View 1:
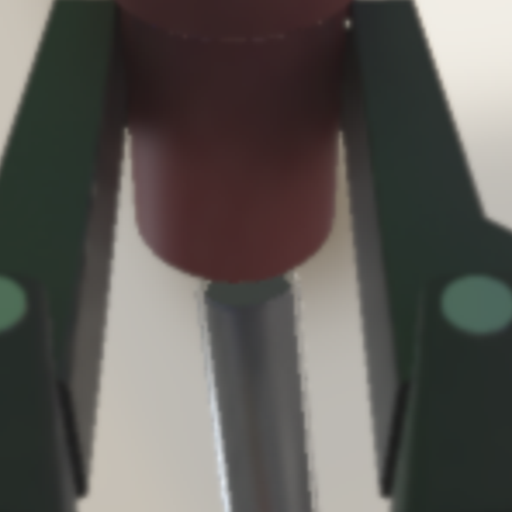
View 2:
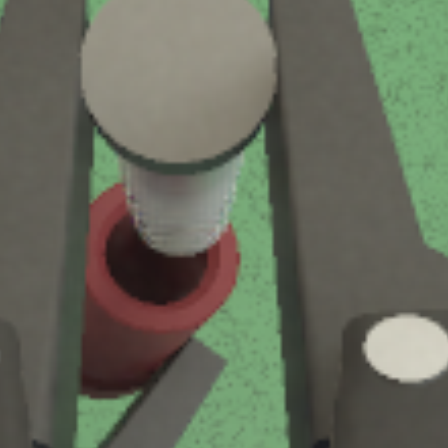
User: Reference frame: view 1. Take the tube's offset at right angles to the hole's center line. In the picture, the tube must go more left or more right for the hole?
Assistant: More left
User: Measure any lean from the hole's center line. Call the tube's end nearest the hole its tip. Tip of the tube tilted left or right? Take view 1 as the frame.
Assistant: Left
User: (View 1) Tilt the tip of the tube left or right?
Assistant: Right
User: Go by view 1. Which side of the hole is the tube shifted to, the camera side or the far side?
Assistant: The far side, 1.4 mm.
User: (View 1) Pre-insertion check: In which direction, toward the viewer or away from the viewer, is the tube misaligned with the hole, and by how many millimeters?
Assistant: Away from the viewer, 1.4 mm
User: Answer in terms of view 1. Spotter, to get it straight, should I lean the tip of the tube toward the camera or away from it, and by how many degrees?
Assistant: Toward the camera, 16°
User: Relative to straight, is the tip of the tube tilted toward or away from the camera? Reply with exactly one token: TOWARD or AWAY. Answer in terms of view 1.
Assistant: AWAY
